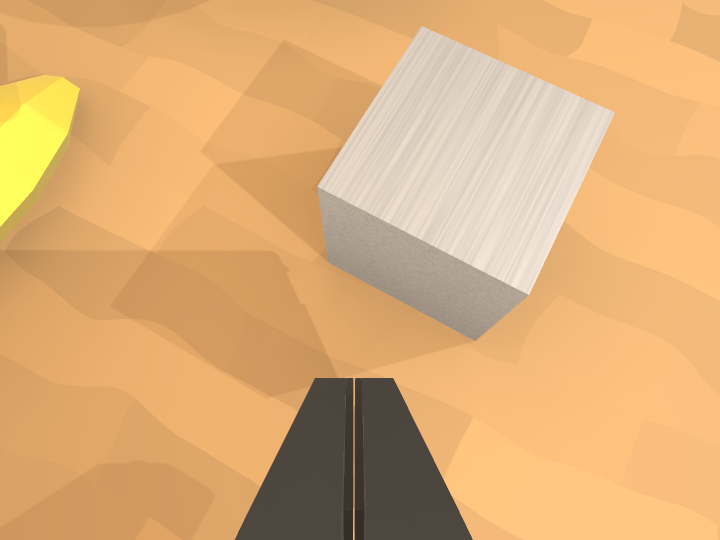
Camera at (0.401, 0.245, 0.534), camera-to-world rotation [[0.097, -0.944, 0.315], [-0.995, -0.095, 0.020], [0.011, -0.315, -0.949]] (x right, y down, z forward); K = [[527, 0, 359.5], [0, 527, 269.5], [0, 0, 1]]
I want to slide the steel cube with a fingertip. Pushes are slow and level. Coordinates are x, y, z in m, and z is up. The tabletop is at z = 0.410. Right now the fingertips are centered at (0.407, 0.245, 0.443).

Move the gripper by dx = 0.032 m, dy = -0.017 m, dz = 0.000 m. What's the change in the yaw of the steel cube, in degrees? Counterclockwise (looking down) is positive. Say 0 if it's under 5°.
16
